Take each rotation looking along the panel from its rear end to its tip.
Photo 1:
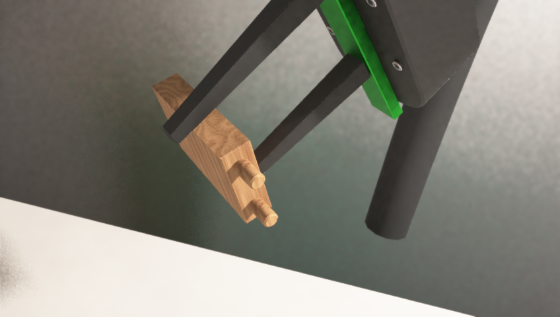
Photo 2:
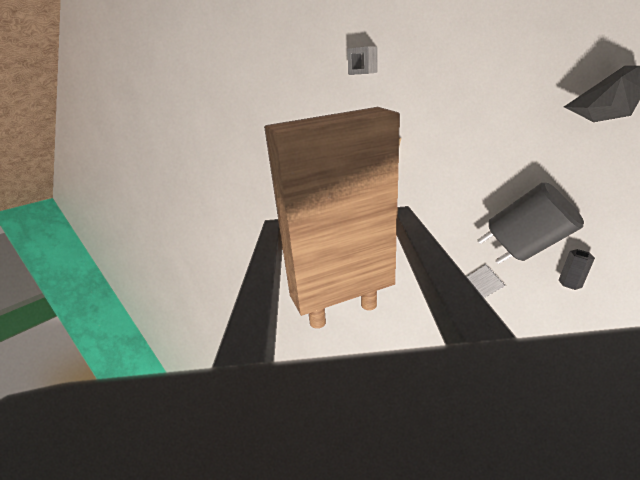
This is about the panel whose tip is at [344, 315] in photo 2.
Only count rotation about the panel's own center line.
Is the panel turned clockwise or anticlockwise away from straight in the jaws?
anticlockwise
